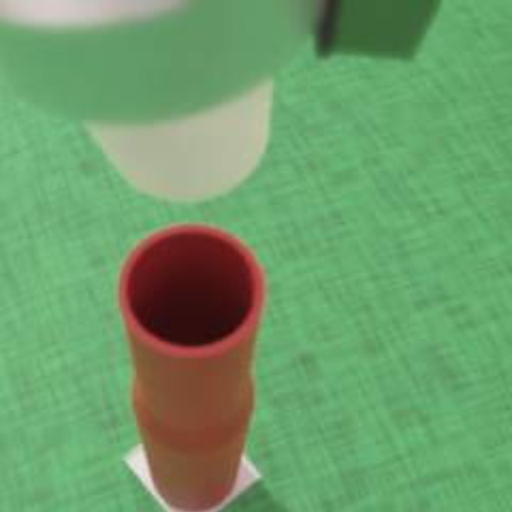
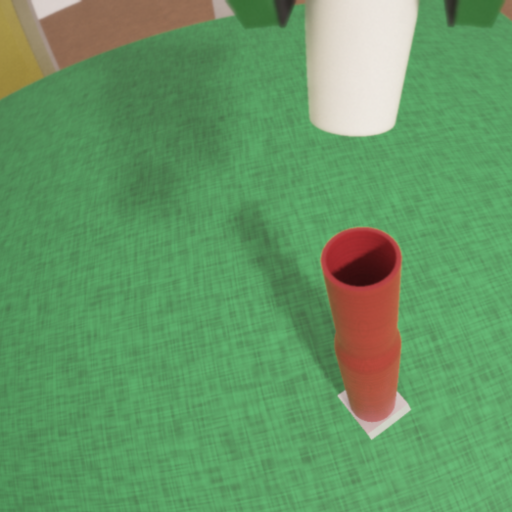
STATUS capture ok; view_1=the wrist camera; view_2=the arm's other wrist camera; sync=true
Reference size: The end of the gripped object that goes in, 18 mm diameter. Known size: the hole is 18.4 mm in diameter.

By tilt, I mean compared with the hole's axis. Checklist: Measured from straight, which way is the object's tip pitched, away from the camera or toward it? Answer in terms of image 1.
The tip is pitched 8° away from the camera.
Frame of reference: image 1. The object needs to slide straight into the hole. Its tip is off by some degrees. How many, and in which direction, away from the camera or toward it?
8 degrees, away from the camera.
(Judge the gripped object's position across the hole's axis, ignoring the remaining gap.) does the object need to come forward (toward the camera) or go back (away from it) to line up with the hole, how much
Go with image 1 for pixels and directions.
back, 1 mm
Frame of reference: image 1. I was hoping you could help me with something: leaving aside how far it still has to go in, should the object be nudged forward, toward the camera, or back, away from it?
back
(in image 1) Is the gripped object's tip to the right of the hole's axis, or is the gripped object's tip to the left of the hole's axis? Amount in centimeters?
0.0 cm
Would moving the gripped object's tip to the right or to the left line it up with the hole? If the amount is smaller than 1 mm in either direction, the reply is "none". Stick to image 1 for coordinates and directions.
none
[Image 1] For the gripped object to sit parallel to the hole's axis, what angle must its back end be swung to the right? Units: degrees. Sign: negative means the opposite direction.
6
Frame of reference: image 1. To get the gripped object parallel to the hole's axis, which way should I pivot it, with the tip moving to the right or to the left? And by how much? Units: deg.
6° left
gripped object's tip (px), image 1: [186, 129]
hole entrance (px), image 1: [191, 287]
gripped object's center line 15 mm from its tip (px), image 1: [165, 51]
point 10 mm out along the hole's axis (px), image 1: [190, 256]
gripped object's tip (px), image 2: [352, 117]
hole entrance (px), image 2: [361, 257]
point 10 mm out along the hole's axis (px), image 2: [359, 231]
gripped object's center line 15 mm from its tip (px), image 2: [358, 38]
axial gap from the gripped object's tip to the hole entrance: 4.0 cm
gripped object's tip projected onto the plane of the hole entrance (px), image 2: [361, 254]
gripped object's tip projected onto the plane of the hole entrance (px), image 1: [190, 293]
